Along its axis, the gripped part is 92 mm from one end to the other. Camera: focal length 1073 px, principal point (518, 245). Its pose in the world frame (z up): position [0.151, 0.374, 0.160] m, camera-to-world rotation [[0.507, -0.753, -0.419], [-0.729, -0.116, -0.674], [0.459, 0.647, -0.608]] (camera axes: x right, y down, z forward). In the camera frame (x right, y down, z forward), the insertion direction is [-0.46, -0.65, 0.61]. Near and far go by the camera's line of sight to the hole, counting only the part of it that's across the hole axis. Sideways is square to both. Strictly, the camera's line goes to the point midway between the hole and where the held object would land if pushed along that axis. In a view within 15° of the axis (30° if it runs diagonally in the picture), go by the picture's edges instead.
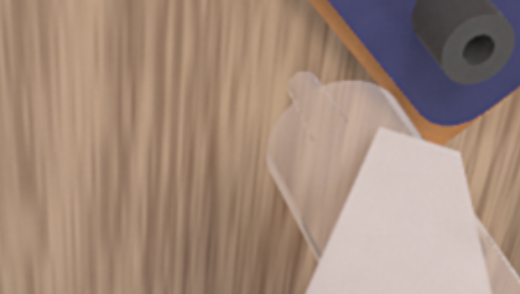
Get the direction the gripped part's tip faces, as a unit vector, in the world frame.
[0.00, 0.00, -1.00]
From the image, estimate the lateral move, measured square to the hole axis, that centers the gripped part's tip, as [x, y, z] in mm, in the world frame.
[11.3, -32.8, 0.0]
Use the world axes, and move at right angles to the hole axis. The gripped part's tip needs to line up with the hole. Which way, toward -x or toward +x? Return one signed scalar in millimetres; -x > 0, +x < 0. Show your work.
Move to the right ≈ 26.8 mm, along [0.85, -0.52, 0.00]
Move further from the camera ≈ 22.1 mm, along [-0.52, -0.85, 0.00]
x: 26.8 × 0.85 + 22.1 × -0.52 = 11.3 mm
Final answer: -11.3
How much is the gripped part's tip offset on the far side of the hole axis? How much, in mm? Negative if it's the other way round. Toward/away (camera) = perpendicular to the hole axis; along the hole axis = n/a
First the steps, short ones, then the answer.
Tip at (302, 84), hole at (478, 50)
Gap along the axis ≈ 7.0 mm
Pushed straight in, it lands at (287, 59)
Its miss has a component of 103.5 px nearer to the camera
Scale that way ≈ 4.69 px/mm
Offset = 103.5 / 4.69 = 22.1 mm
Final answer: -22.1
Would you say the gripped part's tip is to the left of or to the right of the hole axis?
left
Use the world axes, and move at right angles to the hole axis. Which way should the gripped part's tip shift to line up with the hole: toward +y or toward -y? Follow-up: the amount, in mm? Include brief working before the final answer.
Move to the right ≈ 26.8 mm, along [0.85, -0.52, 0.00]
Move further from the camera ≈ 22.1 mm, along [-0.52, -0.85, 0.00]
y: 26.8 × -0.52 + 22.1 × -0.85 = -32.7 mm
Final answer: 32.7 mm -y
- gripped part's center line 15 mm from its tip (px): (336, 141)
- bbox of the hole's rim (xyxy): [462, 34, 494, 65]
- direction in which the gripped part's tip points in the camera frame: [-0.46, -0.65, 0.61]
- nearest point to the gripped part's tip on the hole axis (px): (496, 72)
